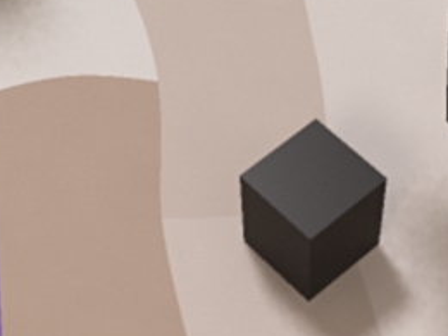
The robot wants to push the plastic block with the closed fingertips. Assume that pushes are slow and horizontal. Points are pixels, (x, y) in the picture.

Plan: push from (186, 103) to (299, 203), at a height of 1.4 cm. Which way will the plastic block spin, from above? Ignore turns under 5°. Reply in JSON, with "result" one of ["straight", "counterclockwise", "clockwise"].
{"result": "straight"}
